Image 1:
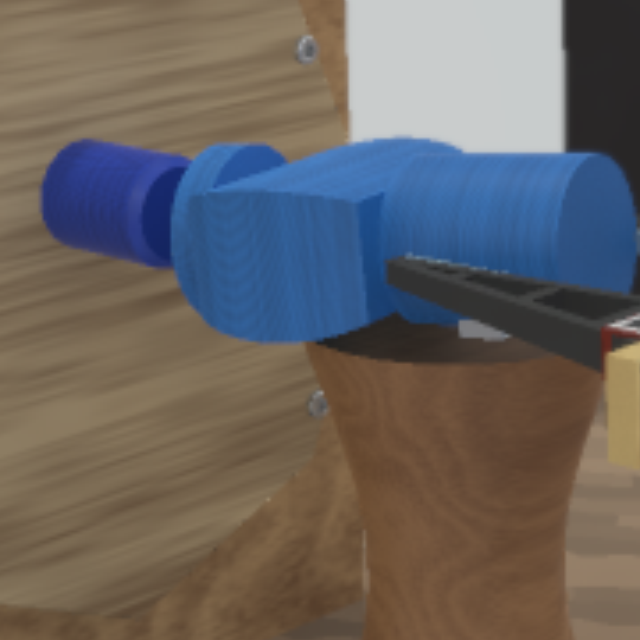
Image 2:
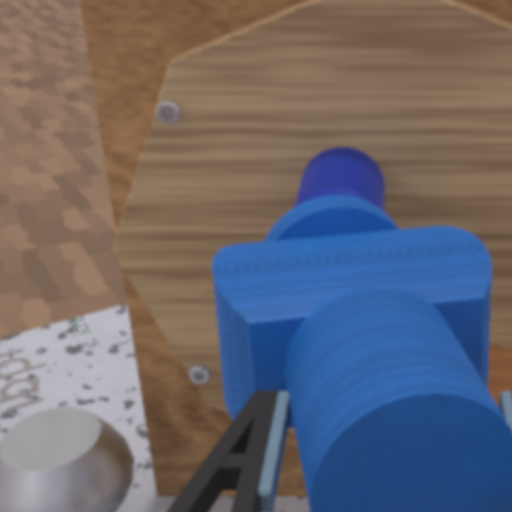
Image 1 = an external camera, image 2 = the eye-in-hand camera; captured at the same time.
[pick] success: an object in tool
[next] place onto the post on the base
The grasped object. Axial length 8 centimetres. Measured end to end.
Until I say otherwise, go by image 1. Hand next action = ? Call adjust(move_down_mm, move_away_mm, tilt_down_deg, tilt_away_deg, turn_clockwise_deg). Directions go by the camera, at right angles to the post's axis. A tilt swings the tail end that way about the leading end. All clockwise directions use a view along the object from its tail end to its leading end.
adjust(-1.7, -0.7, 9, -10, 0)

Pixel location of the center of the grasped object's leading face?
(222, 232)

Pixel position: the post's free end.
(177, 213)

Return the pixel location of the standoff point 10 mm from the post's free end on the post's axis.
(211, 220)

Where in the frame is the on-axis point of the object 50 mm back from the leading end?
(446, 238)

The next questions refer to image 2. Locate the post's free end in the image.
(336, 234)

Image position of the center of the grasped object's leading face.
(333, 266)

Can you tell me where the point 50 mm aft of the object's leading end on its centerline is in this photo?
(376, 379)

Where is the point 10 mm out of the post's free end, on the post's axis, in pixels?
(333, 253)

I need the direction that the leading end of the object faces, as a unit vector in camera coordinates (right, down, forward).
[-0.22, -0.34, 0.92]

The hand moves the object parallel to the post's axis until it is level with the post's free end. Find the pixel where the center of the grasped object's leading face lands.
(336, 240)

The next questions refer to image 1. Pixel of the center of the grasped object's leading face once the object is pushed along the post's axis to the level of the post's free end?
(178, 222)
